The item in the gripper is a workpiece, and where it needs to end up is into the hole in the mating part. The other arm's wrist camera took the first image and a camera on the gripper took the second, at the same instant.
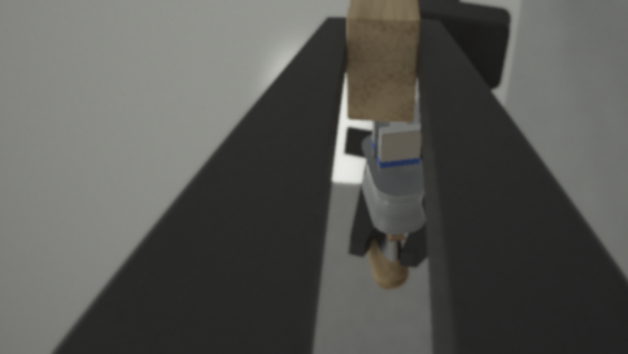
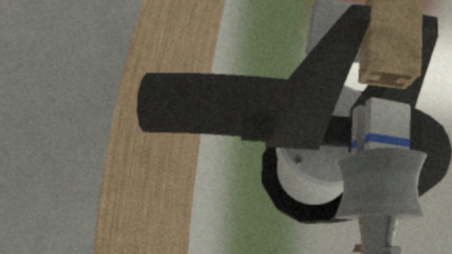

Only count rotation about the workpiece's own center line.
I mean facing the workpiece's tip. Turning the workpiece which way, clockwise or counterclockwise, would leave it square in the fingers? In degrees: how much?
Clockwise, 27.3 deg
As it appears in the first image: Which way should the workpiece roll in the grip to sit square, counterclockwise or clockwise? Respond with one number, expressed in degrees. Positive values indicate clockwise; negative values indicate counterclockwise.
27.3
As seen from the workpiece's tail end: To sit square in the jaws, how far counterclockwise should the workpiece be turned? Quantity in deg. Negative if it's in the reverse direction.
27.3
